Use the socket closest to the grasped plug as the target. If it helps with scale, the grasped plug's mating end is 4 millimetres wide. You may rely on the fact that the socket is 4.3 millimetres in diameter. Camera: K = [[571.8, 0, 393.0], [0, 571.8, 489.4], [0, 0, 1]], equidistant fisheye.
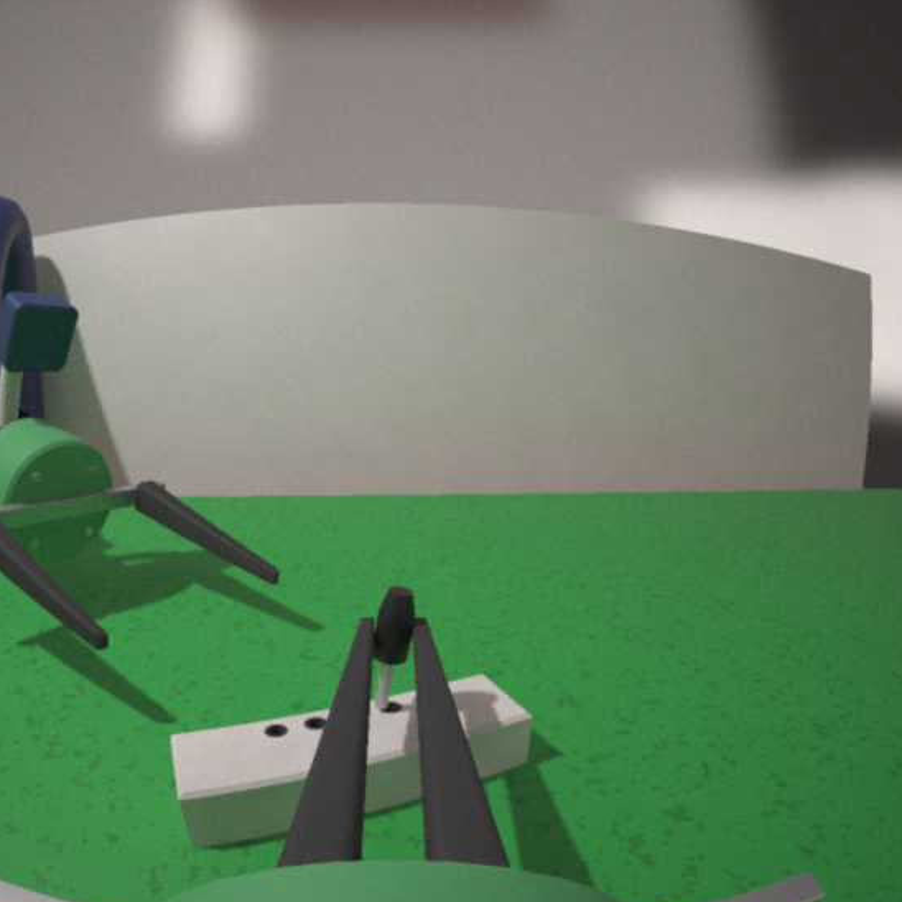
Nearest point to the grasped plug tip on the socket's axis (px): x=390, y=703
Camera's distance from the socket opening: 17.9 cm
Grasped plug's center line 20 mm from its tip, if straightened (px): x=379, y=649
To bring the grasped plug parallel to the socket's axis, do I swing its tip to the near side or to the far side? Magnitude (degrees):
0°
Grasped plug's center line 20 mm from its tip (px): x=390, y=649
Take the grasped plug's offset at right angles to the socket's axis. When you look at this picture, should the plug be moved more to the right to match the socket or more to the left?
right
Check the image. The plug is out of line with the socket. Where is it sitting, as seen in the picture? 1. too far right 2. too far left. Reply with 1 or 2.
2
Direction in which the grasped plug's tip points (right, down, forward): [-0.15, 0.97, 0.20]
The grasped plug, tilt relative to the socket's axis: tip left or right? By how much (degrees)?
Left, 9°
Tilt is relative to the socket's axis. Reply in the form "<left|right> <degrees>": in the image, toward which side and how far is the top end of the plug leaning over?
right 9
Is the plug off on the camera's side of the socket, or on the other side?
the camera's side
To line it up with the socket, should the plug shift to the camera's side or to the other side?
the other side
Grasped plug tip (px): x=380, y=706
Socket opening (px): x=390, y=707
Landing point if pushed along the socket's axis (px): x=380, y=710
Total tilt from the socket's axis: 9°
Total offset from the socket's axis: 4 mm
